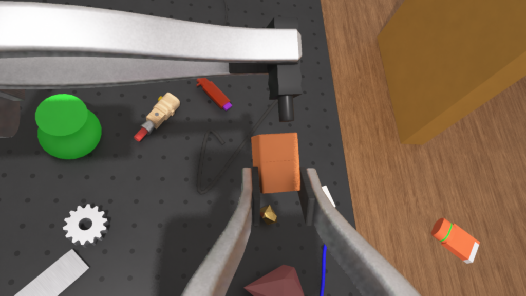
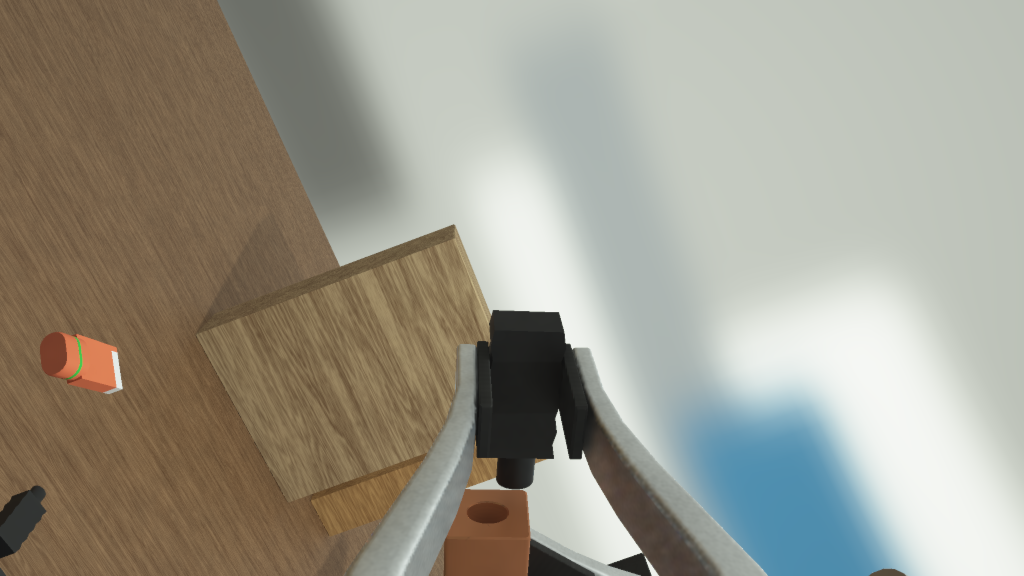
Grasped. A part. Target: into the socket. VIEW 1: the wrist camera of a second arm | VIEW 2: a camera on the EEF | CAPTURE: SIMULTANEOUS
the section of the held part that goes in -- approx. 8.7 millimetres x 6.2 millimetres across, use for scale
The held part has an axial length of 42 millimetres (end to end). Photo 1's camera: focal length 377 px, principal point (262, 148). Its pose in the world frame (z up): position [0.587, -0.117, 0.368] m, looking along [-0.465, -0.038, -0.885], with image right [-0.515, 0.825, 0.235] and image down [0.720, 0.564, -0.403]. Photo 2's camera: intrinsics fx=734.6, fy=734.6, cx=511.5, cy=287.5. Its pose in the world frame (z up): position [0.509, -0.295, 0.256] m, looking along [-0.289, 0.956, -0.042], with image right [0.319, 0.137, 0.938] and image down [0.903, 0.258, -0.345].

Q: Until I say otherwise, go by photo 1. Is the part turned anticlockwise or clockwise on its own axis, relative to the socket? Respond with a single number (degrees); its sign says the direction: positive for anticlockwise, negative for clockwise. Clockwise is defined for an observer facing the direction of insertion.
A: 1

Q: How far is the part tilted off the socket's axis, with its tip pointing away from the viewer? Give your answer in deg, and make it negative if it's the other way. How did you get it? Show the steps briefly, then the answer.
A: Tip at (286, 121)
30 mm back along its center line: (282, 50)
If it were straight, that would be at (282, 50)
The difference has a component of 0.3 px toward the viewer
At about 0.63 px/mm, that's 0.3 / 0.63 = 0.5 mm
Its rear end leans asin(0.5 / 30) = 1° that way, so its tip points away from the viewer
So: 1

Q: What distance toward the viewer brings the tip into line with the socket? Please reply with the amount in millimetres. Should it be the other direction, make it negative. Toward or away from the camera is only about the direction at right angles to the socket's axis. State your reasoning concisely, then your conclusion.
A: Photo 1: tip at (286, 121), socket at (273, 134)
Photo 2: tip at (514, 481), socket at (487, 512)
Let g be the gap along the axis, d the offset away from photo 1's camera, and s the offset to the right in photo 1
s ≈ 6.2 mm
In photo 1 it looks 5.3 mm out along the axis: 1.0 g - 0.04 d = 5.3
In photo 2 it looks 5.9 mm across the axis (right is positive): -0.98 d + 0.22 s = 5.9
Solving: g = 5.1 mm, d = -4.6 mm
So: -4.6

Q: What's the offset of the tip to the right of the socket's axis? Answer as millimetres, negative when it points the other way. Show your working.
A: Tip at (286, 121), socket at (273, 134)
Gap along the axis ≈ 5.1 mm
Pushed straight in, it lands at (287, 133)
Its miss has a component of 14.4 px to the right
Scale that way ≈ 2.34 px/mm
Offset = 14.4 / 2.34 = 6.2 mm
So: 6.2
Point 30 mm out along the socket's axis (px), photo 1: (268, 66)
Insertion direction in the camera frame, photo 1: [0.06, 1.00, -0.01]
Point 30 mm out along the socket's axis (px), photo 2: (492, 400)
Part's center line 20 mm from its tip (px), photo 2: (520, 408)
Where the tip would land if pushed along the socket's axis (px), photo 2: (513, 498)

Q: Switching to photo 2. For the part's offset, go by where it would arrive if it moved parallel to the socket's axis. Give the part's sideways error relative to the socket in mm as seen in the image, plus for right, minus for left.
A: +5.8 mm

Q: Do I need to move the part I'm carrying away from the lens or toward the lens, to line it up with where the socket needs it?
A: I need to move it toward the lens.

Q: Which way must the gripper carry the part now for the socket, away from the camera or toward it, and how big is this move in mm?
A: Toward the camera, 5.1 mm.
